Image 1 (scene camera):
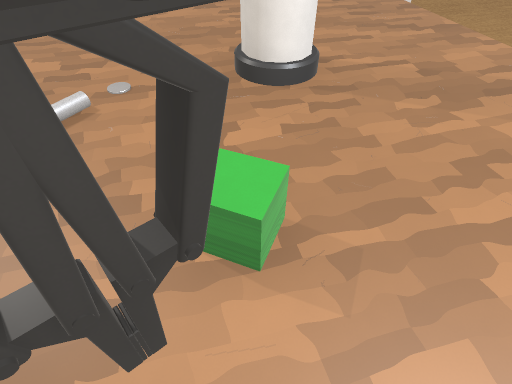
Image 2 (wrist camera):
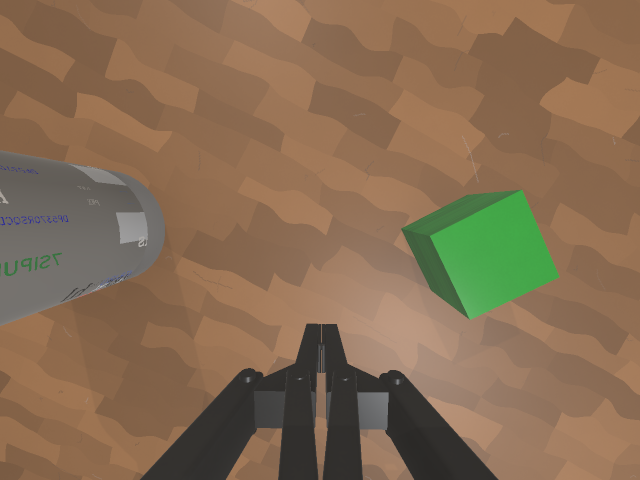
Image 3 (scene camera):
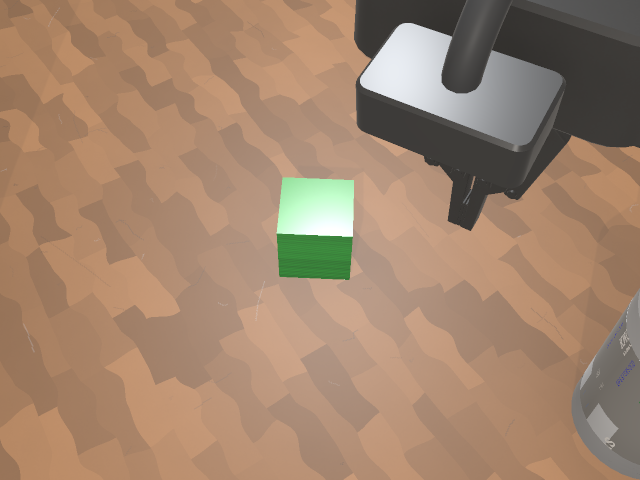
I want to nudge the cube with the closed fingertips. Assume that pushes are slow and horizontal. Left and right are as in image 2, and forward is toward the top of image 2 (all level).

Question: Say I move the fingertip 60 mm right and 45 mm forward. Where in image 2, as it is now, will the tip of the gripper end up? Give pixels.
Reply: (460, 236)

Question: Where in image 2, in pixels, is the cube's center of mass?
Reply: (468, 249)

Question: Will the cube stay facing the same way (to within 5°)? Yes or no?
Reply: No

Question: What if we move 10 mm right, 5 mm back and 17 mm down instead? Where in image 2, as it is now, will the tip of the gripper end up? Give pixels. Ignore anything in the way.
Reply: (340, 330)

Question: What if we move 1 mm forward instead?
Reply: (321, 332)

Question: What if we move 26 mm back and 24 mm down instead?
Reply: (321, 360)

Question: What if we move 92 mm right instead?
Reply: (526, 336)
